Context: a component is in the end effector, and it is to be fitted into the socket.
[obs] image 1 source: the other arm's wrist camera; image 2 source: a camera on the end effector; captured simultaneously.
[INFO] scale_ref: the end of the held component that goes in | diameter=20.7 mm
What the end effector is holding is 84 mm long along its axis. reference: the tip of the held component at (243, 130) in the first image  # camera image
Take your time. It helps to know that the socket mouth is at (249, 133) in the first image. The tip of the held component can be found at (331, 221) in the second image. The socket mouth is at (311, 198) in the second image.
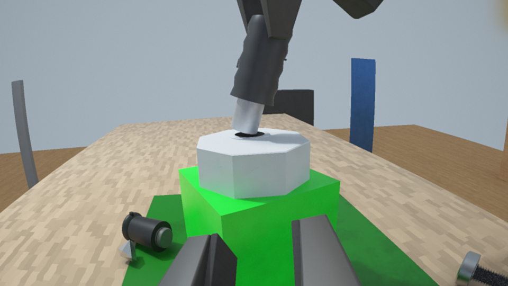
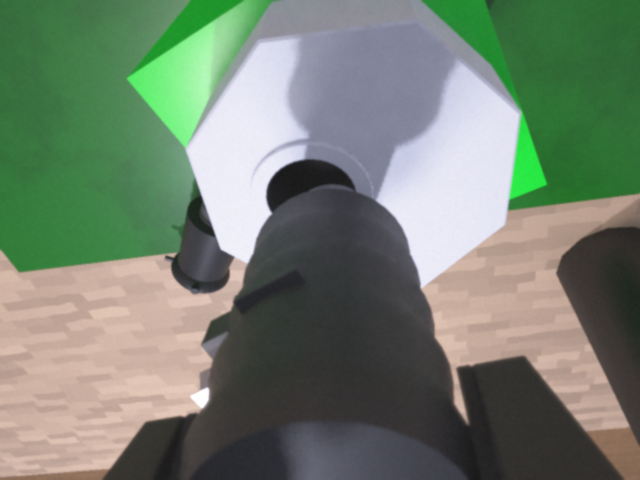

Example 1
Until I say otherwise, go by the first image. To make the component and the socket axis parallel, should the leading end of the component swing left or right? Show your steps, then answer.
Leading end at (243, 130)
50 mm back along its center line: (260, 65)
If it were straight, that would be at (241, 63)
The difference has a component of 19.1 px right
At about 1.37 px/mm, that's 19.1 / 1.37 = 13.9 mm
Its rear end leans asin(13.9 / 50) = 16° that way, so its leading end points left
Answer: right
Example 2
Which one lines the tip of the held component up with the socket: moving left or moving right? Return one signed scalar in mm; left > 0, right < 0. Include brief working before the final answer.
Leading end at (243, 130), socket at (249, 133)
Gap along the axis ≈ 4.2 mm
Pushed straight in, it lands at (243, 135)
Its miss has a component of 5.8 px left
Scale that way ≈ 1.3 px/mm
Offset = 5.8 / 1.3 = 4.5 mm
Answer: -4.5
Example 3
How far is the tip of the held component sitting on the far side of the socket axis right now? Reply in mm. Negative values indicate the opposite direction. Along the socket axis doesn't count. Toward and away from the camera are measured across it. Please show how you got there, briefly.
The first image: leading end at (243, 130), socket at (249, 133)
The second image: leading end at (331, 221), socket at (311, 198)
Let g be the gap along the axis, d the offset away from the first image's camera, and s the offset to the right in the first image
s ≈ -4.5 mm
In the first image it looks 3.0 mm out along the axis: 0.98 g + 0.21 d = 3.0
In the second image it looks 5.6 mm across the axis (right is positive): -0.99 d - 0.11 s = 5.6
Solving: g = 4.2 mm, d = -5.2 mm
Answer: -5.2
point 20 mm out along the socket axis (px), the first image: (248, 108)
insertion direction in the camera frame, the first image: [0.03, 0.97, 0.24]
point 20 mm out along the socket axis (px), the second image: (308, 250)
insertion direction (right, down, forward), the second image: [0.02, -0.65, 0.76]
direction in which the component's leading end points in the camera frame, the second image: [0.03, -0.41, 0.91]
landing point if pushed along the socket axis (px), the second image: (331, 211)
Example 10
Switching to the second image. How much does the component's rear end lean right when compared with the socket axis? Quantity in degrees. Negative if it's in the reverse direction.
-1
